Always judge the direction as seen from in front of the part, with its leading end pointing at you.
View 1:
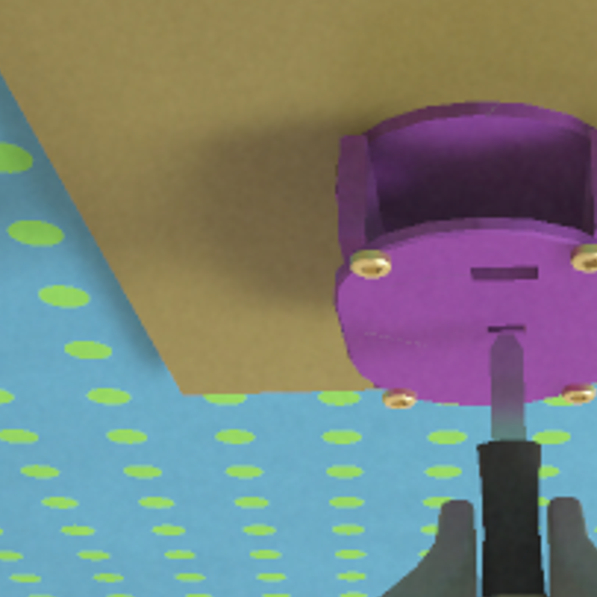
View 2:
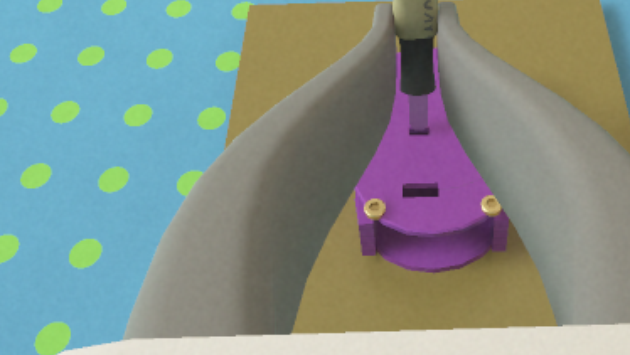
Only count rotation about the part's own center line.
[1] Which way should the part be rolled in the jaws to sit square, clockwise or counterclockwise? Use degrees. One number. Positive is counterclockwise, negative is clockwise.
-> 0

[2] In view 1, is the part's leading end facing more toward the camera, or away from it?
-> away
